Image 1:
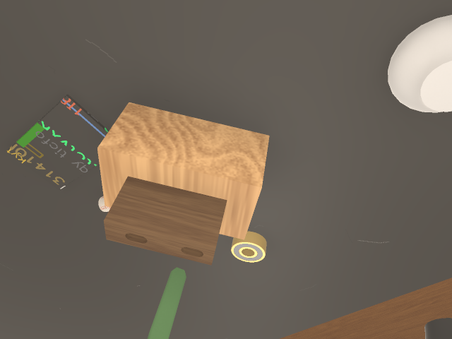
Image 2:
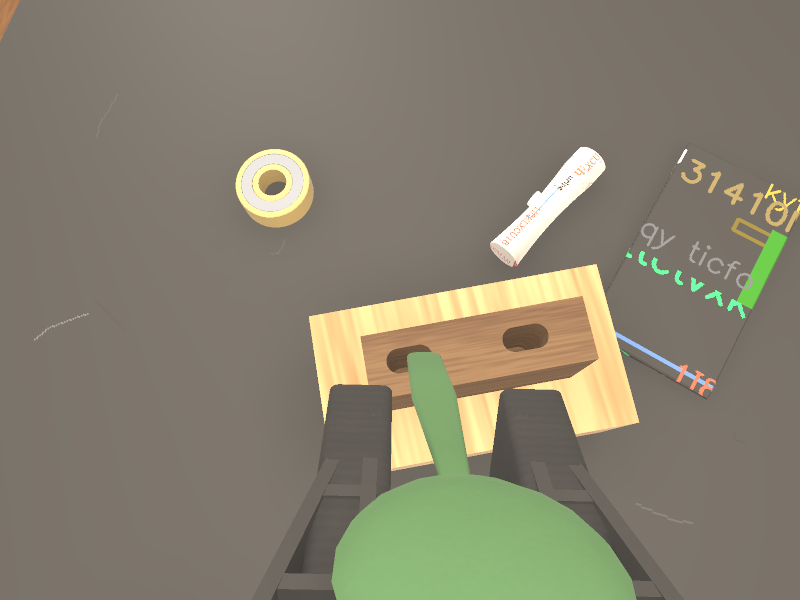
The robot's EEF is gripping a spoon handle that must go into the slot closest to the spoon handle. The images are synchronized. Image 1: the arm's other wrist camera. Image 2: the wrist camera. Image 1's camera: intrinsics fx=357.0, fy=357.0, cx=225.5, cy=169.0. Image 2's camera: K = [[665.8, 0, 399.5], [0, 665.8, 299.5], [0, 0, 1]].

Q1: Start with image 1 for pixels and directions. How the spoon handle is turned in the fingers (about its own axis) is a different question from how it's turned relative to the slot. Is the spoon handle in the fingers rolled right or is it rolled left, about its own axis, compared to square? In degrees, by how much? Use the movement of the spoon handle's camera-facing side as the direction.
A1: left, 2°
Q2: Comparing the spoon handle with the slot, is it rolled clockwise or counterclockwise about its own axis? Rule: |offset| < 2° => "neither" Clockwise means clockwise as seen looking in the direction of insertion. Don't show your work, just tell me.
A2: clockwise
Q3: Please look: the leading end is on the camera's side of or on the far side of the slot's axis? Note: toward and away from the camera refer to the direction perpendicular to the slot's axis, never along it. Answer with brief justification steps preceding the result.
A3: Leading end at (180, 269), slot at (192, 252)
Gap along the axis ≈ 13.6 mm
Pushed straight in, it lands at (186, 248)
Its miss has a component of 1.7 px towards the camera
Scale that way ≈ 0.96 px/mm
Offset = 1.7 / 0.96 = 1.8 mm
Answer: camera's side
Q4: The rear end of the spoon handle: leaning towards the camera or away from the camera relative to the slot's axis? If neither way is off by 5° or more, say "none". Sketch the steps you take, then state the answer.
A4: If it were straight, the spoon handle would be seen about 61° from end-on
It's seen about 40° from end-on
Its rear end leans 61 - 40 = 21° towards the camera, so its leading end points away from the camera
Answer: towards
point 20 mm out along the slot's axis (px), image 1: (183, 283)
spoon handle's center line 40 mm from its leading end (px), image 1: (161, 328)
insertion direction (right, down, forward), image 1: [0.18, -0.67, 0.72]
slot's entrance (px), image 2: (409, 358)
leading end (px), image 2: (423, 355)
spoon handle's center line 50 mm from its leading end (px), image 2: (436, 405)
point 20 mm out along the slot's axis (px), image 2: (408, 345)
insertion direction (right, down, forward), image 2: [0.03, 0.26, 0.97]
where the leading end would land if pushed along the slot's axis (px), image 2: (423, 363)
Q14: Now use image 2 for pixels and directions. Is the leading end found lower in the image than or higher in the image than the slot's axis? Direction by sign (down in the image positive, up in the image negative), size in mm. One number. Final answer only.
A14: 1.4
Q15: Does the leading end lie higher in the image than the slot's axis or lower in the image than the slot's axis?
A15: lower
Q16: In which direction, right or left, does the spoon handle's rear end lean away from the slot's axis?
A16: right
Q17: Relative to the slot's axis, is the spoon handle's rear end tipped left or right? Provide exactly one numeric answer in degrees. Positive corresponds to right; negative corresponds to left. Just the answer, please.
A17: 2
